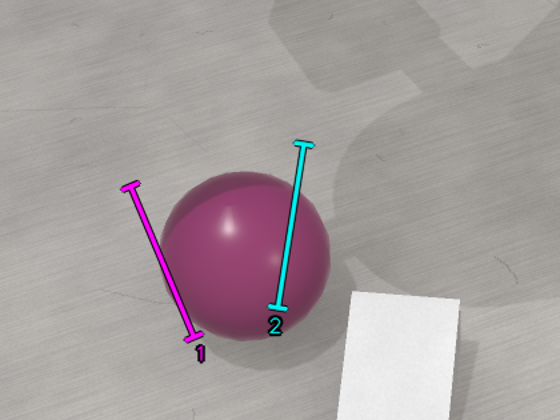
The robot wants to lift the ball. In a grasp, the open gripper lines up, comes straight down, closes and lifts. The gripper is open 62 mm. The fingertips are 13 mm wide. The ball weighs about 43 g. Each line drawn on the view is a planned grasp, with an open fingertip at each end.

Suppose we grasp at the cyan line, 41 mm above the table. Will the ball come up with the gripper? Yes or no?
No
